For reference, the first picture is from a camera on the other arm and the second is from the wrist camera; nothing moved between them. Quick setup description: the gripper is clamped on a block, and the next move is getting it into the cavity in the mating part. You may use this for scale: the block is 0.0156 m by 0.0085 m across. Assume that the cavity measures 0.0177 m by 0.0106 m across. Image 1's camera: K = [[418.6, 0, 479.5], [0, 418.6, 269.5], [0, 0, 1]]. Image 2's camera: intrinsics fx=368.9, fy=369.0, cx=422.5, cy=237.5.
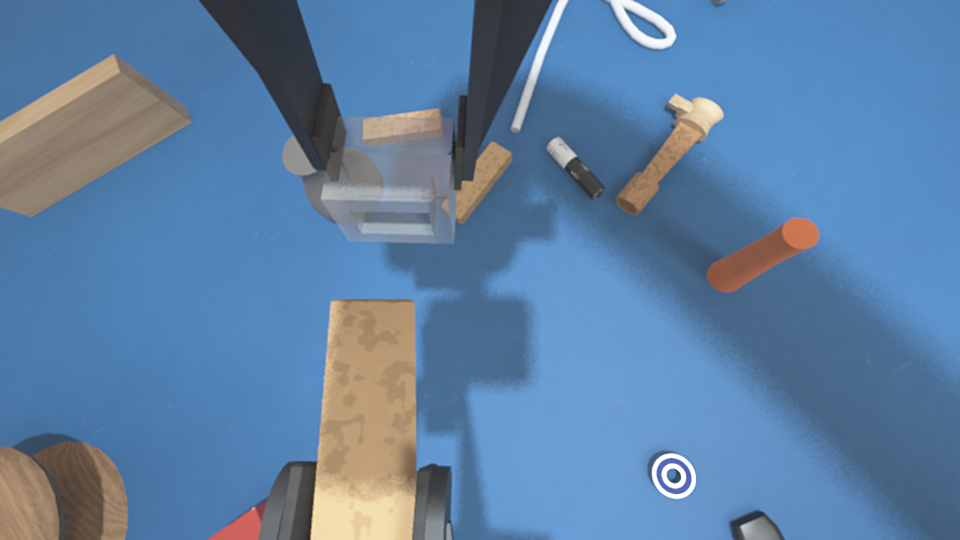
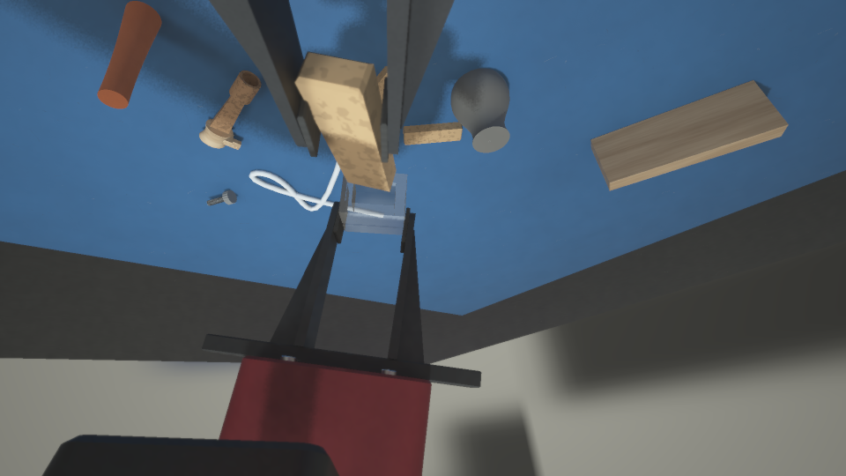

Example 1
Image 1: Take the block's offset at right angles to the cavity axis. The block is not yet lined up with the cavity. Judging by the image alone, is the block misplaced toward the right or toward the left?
Toward the left
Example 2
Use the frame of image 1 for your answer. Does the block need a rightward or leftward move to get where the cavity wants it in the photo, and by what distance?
Rightward, 1.8 mm
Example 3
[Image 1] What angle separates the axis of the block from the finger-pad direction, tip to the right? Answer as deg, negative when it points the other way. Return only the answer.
-6
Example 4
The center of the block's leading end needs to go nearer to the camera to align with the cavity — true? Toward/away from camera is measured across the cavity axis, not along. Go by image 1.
No
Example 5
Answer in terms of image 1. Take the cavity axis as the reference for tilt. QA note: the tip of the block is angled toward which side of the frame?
Left
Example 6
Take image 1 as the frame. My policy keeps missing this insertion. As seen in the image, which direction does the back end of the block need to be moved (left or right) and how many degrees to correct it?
Left, 5 degrees
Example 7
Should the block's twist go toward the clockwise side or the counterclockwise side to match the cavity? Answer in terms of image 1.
counterclockwise
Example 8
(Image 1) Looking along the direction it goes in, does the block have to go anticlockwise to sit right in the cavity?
Yes
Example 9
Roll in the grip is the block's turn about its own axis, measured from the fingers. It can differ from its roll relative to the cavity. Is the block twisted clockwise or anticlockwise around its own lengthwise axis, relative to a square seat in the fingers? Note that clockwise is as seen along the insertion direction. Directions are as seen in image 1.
Clockwise
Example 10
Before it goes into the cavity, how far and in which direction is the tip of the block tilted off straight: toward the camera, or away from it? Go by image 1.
6° away from the camera
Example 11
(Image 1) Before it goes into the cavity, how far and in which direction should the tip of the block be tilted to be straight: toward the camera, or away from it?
6° toward the camera
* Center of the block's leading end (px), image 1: (374, 305)
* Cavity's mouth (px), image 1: (393, 223)
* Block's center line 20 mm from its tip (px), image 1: (370, 407)
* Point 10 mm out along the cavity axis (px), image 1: (388, 263)
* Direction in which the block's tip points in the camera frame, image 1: [-0.08, -0.89, 0.44]
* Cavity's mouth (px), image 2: (374, 192)
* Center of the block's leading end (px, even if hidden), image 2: (372, 177)
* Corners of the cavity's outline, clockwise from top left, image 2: (353, 179), (395, 182), (394, 205), (351, 202)
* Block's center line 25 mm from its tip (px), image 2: (359, 140)
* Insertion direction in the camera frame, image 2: [-0.09, 0.34, 0.94]
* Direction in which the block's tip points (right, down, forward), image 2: [0.03, 0.27, 0.96]
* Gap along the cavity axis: 21.4 mm
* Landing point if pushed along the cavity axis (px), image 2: (374, 202)
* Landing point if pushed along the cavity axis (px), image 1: (386, 213)
